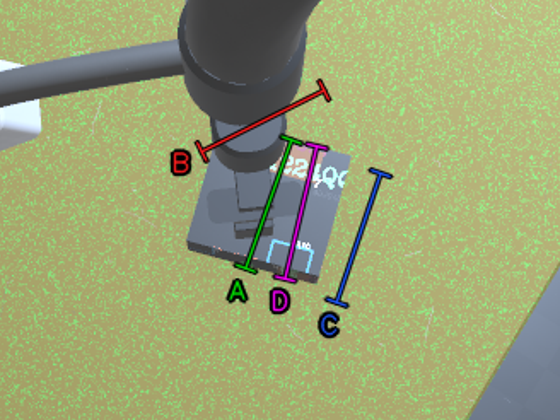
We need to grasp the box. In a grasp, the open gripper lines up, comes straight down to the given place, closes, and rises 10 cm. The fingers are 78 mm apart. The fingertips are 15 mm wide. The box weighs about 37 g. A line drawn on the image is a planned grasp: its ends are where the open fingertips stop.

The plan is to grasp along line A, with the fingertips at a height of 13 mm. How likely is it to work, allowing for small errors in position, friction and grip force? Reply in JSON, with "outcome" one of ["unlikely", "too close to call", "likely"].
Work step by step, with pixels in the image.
Open fingertips: (245, 268) and (291, 140)
Way in: clear.
The fingers overlap it by 15 mm from their tips.
Width at the pads: 70 mm
Once gripped, the pads press on it head-on.
Weight: about 37 g
Center of mass: (268, 203), 0 mm horizontally from the middle of where it's gripped
The pads can hold that.
Answer: {"outcome": "likely"}
